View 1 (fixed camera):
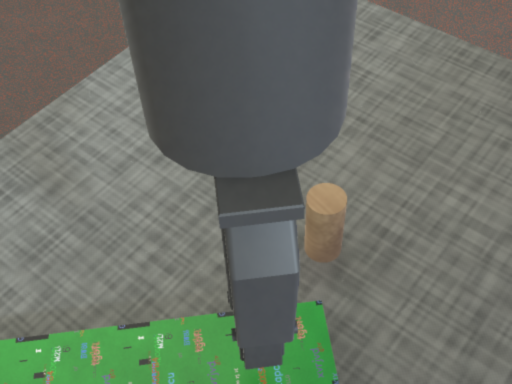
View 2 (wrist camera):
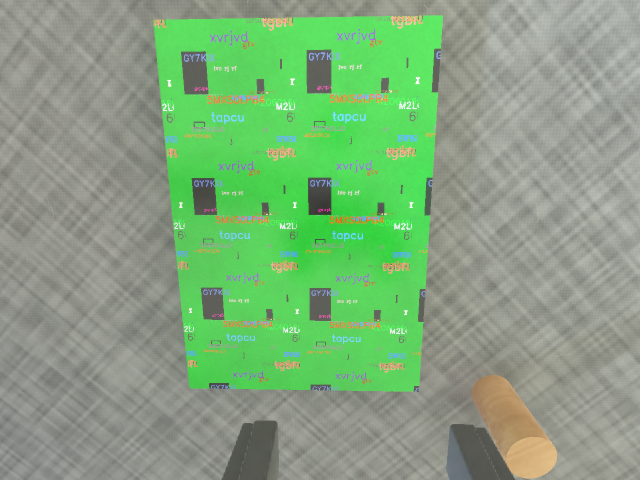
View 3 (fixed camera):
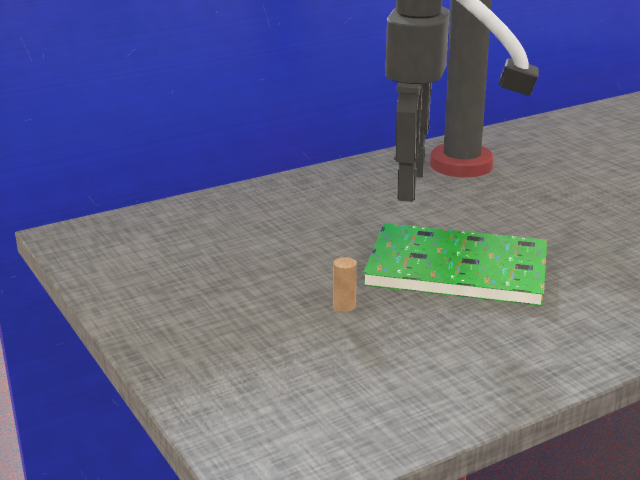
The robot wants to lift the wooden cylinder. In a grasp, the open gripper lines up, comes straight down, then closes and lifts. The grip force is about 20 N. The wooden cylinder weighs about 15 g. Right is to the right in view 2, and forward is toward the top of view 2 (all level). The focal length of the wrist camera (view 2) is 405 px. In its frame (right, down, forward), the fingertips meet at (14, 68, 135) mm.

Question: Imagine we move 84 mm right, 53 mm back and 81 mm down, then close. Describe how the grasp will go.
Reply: It's held firmly, and lifts cleanly.

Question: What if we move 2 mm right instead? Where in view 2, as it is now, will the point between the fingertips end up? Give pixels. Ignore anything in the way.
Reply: (369, 445)
